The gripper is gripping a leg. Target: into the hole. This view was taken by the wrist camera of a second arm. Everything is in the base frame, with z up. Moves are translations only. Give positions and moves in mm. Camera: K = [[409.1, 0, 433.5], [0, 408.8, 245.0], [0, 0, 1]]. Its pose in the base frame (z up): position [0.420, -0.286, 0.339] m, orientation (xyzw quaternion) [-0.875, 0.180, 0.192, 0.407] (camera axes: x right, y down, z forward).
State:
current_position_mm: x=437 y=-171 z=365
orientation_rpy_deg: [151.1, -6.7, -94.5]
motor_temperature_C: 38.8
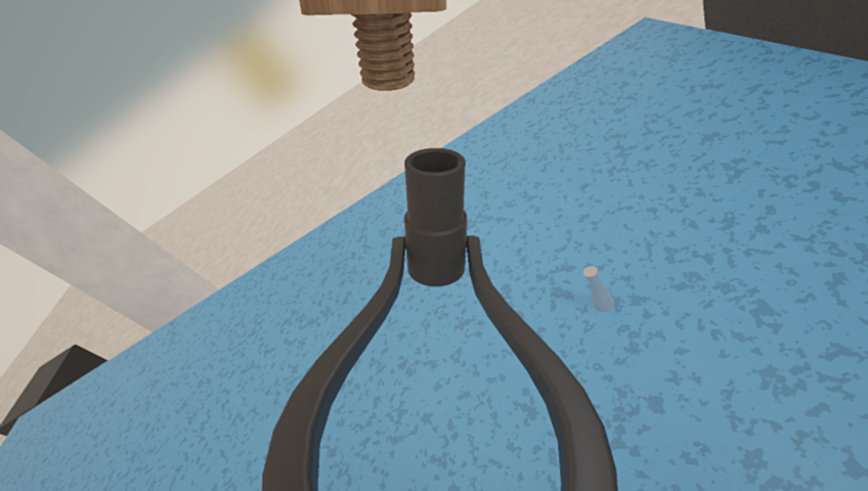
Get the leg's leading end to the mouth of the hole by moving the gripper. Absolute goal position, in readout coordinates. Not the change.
x=435 y=-165 z=332
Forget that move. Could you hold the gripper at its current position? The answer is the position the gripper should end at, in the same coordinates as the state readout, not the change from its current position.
x=437 y=-171 z=365
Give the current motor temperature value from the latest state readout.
38.8 C
